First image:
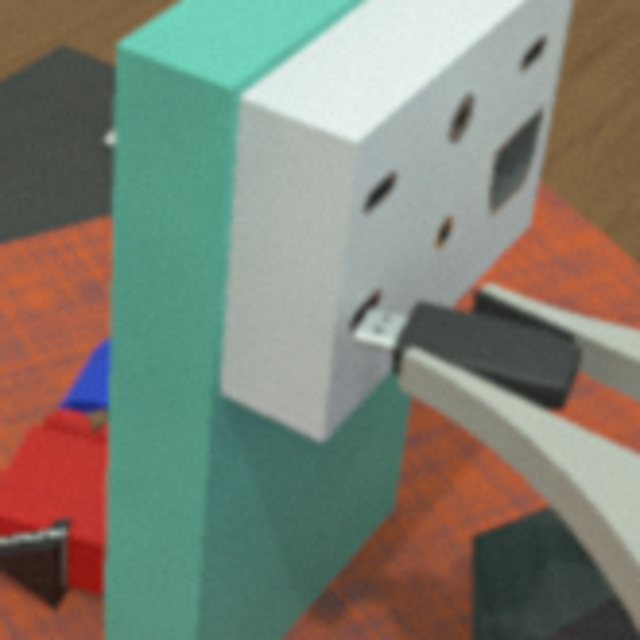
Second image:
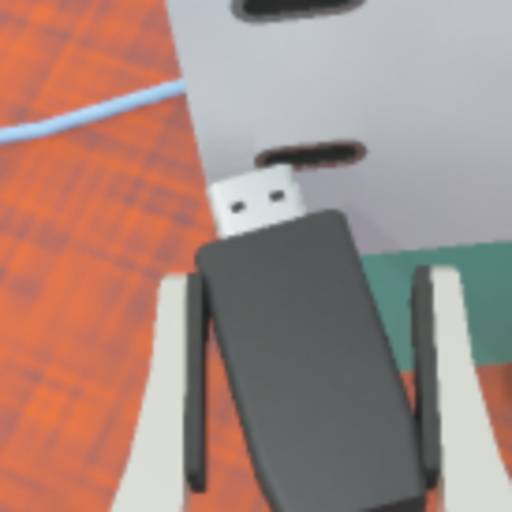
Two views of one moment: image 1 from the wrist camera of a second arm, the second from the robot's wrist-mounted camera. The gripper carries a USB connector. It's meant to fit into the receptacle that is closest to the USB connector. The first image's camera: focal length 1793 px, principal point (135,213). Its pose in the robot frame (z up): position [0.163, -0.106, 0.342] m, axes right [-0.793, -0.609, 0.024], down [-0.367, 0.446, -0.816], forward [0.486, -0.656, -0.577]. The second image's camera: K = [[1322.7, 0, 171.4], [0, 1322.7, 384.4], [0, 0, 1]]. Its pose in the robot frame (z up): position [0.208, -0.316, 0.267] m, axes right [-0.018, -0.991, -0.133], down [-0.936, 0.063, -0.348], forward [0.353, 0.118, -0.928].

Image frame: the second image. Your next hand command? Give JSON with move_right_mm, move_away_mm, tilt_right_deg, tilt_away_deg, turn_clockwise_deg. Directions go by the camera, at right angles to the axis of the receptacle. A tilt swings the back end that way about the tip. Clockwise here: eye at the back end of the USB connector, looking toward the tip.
{"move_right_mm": 5.8, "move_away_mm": 1.5, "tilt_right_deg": -11, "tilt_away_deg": 3, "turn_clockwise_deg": -1}
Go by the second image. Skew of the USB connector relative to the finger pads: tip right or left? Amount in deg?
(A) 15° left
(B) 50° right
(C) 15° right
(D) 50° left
A
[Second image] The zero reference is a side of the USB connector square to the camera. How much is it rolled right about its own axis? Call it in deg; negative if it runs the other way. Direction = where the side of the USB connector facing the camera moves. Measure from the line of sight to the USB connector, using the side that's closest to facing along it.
5
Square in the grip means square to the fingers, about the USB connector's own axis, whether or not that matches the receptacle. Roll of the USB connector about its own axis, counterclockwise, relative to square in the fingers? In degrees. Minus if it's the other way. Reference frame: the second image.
2
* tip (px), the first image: (362,325)
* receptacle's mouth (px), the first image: (365,310)
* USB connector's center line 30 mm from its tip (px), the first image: (546,372)
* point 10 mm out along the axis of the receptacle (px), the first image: (419,333)
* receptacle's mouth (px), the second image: (310,156)
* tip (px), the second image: (249,178)
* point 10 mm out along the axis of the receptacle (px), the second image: (319,253)
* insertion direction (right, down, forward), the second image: [-0.05, -0.93, 0.36]
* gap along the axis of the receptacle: 2.6 mm
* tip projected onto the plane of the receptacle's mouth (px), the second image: (247,154)
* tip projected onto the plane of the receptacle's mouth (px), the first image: (348,319)
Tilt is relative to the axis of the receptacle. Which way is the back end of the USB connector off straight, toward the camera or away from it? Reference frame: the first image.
Away from the camera, by 7°.
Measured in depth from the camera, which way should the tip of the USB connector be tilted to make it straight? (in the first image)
Away from the camera
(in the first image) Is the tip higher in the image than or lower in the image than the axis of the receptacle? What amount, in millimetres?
lower, 2.6 mm
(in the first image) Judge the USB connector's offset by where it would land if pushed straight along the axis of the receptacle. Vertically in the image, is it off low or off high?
Low
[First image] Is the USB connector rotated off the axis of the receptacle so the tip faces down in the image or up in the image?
down
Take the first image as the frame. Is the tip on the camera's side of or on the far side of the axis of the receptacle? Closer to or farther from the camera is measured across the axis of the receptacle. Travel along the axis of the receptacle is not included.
camera's side
